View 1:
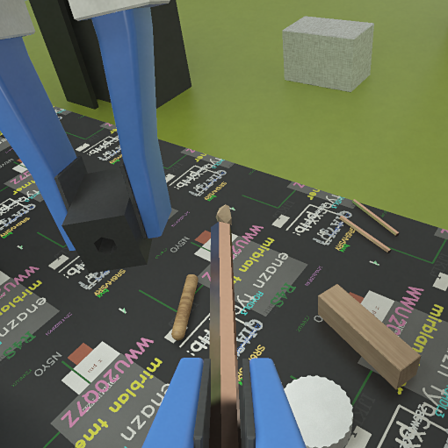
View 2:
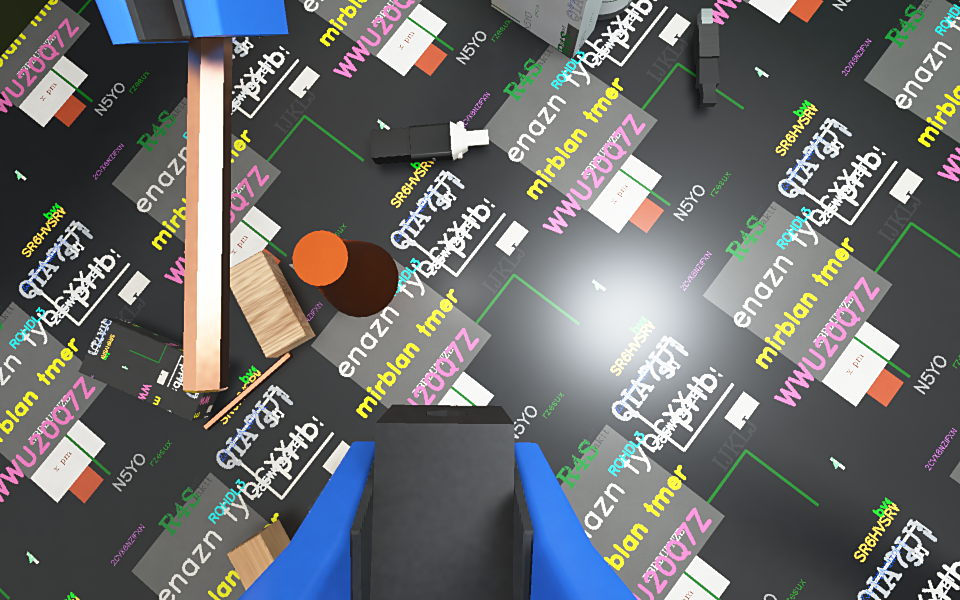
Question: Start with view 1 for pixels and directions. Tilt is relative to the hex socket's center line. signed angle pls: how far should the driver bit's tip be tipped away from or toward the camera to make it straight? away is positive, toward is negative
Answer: -2°
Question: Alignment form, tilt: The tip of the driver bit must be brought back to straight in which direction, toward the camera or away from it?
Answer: The tip must be brought back 2° toward the camera.
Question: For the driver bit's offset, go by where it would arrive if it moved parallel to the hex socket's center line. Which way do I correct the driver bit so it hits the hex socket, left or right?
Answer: left
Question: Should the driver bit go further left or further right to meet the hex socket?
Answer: left
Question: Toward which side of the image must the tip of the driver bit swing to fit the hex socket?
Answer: Right
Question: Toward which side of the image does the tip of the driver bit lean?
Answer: Left
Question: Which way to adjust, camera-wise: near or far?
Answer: Far.
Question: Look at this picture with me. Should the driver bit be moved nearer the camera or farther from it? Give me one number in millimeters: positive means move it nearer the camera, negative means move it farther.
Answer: -15.1 mm
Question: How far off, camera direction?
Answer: 15.1 mm too close to the camera.
